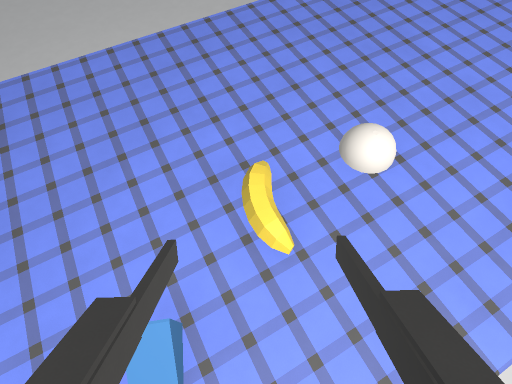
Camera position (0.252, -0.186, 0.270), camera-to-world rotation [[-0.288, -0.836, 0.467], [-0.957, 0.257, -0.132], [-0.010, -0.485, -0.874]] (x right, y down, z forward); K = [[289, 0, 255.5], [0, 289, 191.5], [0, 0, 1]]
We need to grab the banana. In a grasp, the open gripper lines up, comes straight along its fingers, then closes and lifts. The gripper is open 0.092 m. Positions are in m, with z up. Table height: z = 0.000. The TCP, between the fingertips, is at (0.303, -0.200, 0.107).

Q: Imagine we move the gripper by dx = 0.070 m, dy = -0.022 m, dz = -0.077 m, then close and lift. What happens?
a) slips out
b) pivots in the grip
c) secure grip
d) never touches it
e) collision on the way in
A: a

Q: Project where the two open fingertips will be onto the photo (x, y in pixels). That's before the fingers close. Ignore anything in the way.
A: (208, 199) and (306, 196)

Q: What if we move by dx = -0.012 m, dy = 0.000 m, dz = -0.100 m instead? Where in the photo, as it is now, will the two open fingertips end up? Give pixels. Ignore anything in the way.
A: (208, 299) and (315, 296)

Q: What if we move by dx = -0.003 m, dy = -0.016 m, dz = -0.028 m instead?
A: (211, 260) and (349, 256)

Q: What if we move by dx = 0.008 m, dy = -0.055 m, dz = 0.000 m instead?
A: (264, 213) and (412, 209)

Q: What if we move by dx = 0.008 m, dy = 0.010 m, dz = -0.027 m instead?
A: (171, 255) and (307, 251)
